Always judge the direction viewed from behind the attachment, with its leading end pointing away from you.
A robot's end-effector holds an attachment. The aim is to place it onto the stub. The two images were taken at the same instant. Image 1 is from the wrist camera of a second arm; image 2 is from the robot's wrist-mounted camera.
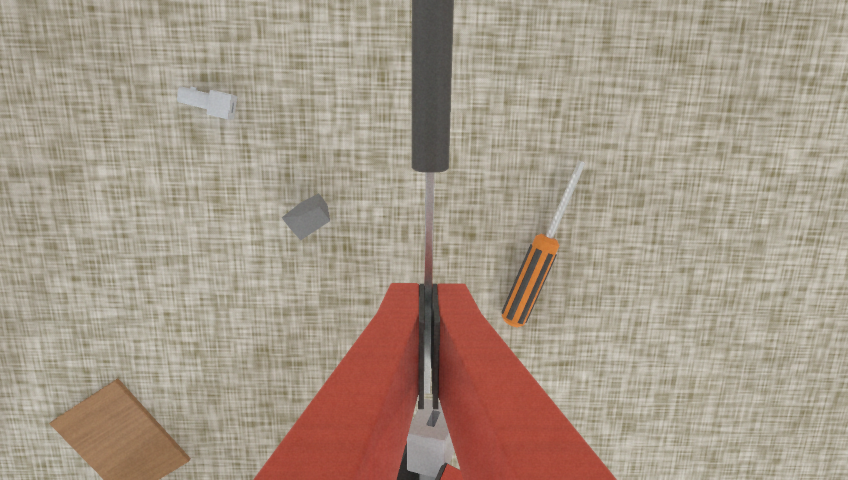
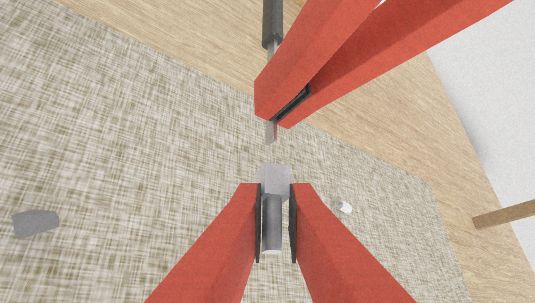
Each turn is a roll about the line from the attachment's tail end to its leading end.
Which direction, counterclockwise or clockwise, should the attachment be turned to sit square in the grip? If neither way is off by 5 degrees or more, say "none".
counterclockwise
